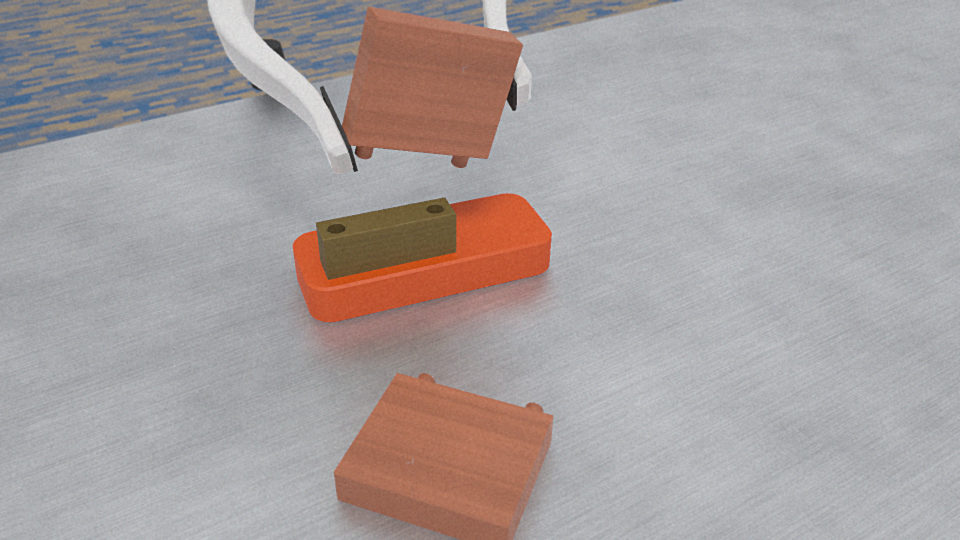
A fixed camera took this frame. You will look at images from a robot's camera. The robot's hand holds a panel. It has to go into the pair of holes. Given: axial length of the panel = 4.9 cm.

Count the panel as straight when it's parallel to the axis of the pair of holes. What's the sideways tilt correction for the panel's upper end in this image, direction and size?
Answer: Left, 16°

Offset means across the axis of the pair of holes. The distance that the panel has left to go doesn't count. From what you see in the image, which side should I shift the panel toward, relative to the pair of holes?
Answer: The left

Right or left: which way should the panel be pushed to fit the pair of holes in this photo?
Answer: It should be pushed to the left.

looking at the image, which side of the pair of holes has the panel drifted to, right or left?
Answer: right

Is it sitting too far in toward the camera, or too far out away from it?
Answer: Too far out away from it

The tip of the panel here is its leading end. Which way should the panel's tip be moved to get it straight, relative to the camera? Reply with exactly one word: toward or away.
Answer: away

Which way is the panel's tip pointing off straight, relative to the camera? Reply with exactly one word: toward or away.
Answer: toward

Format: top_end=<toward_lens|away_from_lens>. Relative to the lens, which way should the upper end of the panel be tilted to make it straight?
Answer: top_end=toward_lens
